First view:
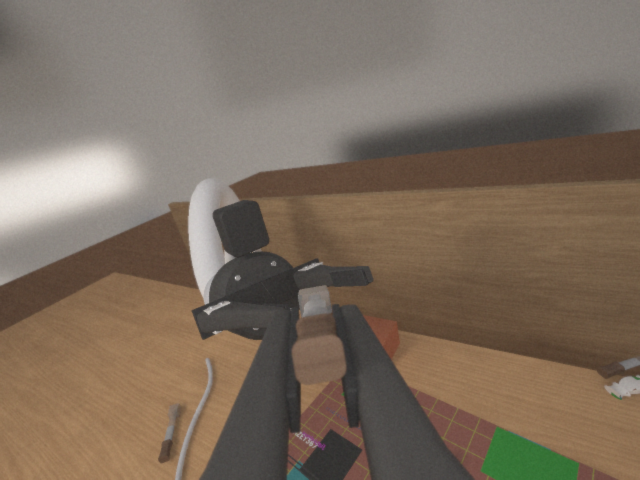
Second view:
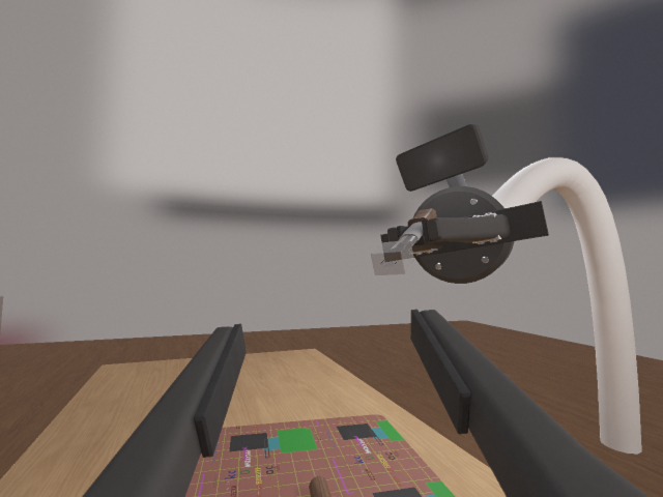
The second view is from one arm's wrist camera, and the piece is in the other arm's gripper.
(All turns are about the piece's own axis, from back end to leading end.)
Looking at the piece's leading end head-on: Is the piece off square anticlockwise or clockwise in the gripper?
clockwise

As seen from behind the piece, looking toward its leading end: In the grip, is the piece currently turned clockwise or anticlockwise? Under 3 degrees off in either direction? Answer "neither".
anticlockwise
